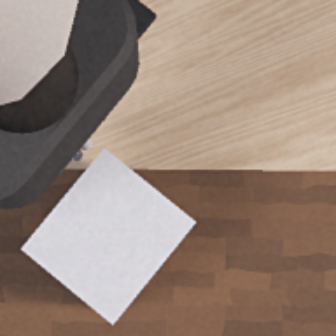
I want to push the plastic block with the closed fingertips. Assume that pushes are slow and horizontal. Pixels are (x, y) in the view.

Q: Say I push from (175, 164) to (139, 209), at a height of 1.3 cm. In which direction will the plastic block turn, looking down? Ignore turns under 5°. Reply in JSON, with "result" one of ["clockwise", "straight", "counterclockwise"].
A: {"result": "straight"}
